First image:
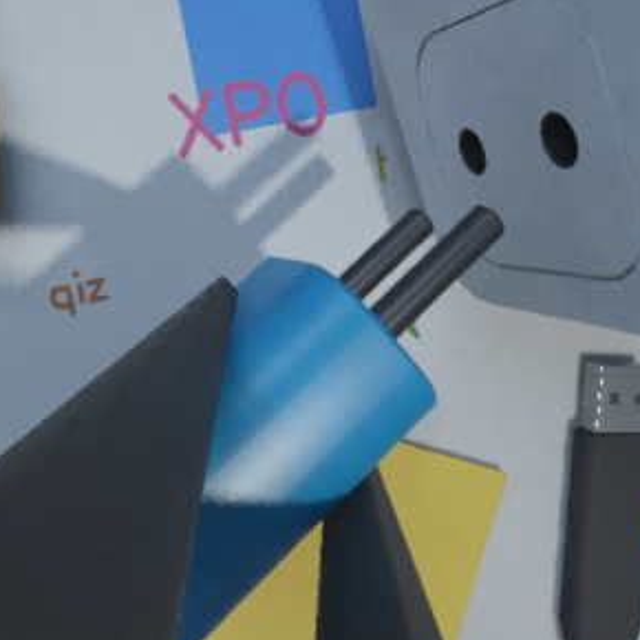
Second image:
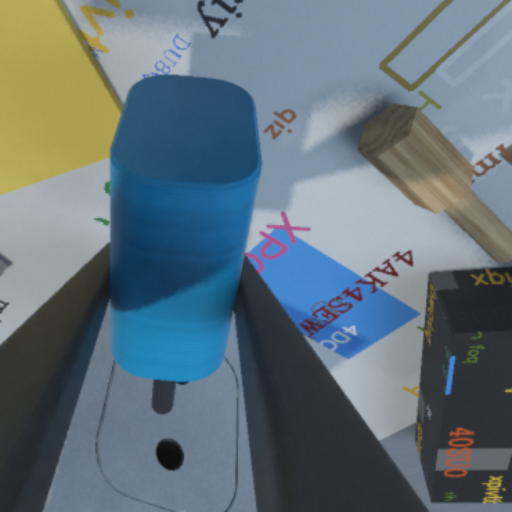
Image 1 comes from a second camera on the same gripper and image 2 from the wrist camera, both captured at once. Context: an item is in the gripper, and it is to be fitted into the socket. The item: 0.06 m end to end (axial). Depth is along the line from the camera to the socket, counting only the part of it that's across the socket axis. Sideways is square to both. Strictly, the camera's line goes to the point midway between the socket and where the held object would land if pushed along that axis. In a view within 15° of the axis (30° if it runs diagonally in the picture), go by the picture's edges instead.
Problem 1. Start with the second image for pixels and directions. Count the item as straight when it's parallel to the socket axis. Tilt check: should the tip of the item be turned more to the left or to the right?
left

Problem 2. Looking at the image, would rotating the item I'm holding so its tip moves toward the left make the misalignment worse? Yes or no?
No

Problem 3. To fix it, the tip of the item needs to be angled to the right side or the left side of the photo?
It needs to be angled to the left side.

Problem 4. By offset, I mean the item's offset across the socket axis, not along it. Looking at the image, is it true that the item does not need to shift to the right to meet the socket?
No

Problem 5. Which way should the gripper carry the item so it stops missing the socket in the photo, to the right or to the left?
It should carry it to the right.

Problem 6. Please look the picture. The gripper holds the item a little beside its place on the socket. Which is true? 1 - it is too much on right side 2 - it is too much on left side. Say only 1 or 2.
2

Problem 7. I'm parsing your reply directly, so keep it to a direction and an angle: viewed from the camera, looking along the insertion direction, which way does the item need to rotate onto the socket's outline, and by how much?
clockwise 2°

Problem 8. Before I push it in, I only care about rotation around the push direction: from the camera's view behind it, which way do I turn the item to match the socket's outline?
Clockwise

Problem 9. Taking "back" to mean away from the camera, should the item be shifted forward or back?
forward

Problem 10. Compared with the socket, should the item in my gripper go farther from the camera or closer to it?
It should go closer to the camera.

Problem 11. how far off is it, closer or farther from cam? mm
farther, 0.8 mm
